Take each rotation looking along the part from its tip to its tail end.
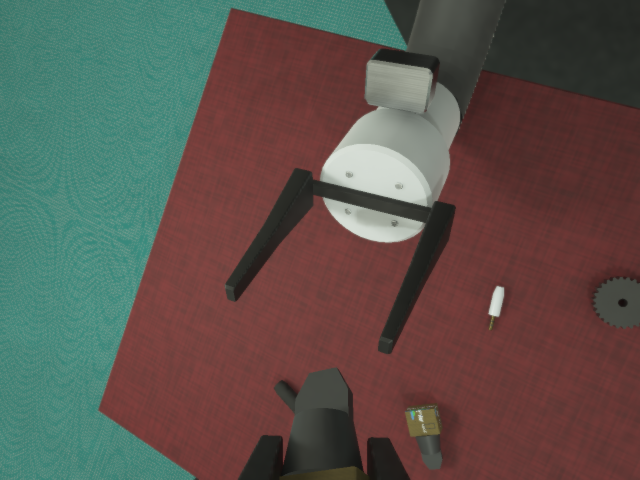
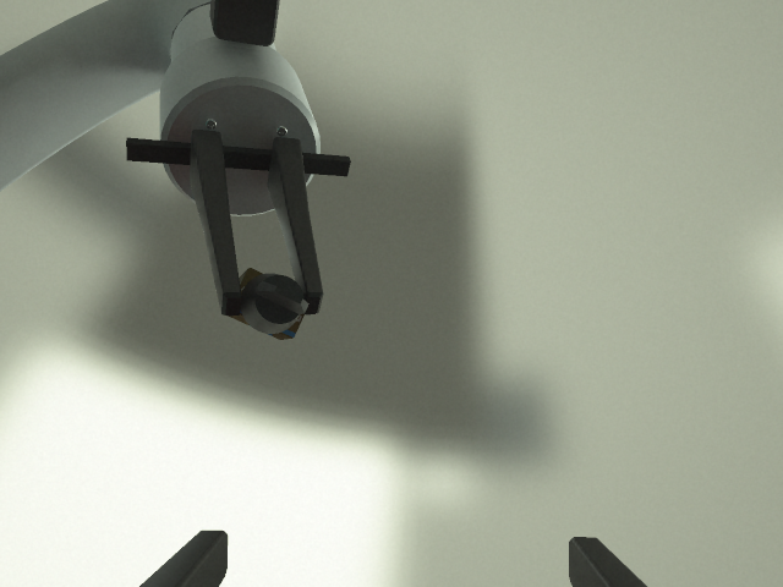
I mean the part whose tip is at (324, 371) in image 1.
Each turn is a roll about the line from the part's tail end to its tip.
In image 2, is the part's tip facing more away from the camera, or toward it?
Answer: Toward

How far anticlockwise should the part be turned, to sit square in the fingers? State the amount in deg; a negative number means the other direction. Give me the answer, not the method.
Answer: 26

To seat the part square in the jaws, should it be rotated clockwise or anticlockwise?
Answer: Anticlockwise

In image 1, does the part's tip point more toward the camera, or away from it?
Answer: Away
